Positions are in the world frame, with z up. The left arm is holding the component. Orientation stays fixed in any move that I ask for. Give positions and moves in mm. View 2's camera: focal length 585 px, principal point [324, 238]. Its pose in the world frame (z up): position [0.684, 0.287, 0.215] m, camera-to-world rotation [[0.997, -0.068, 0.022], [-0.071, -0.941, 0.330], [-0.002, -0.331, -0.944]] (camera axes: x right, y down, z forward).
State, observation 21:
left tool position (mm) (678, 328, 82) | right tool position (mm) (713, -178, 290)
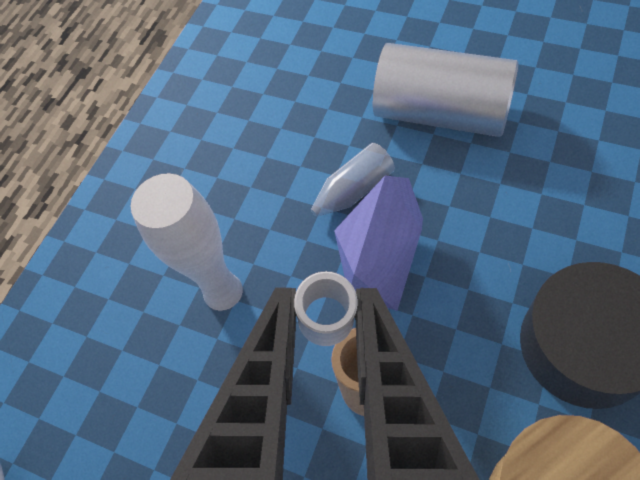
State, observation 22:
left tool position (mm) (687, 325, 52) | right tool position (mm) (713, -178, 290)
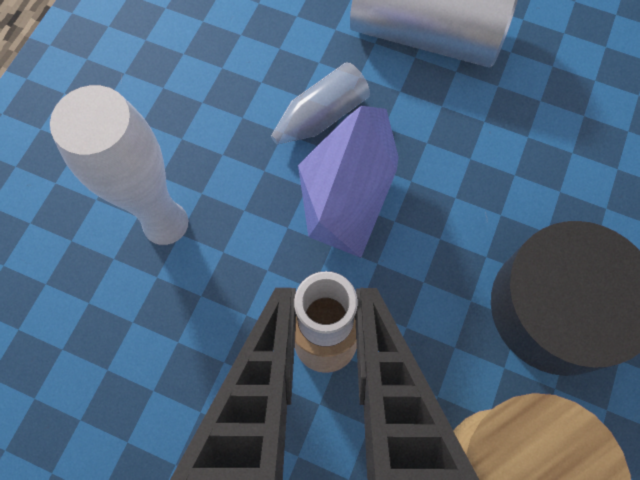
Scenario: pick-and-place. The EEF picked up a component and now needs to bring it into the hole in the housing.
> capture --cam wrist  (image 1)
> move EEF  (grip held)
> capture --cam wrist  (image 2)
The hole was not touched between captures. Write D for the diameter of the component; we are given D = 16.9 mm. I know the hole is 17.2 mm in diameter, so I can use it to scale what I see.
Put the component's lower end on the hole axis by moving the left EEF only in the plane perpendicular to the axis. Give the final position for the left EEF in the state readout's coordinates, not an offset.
(687, 325, 52)
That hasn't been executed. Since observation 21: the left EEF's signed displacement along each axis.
(9, -3, -30)
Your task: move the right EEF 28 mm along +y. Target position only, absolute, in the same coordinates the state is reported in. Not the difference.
(713, -150, 290)
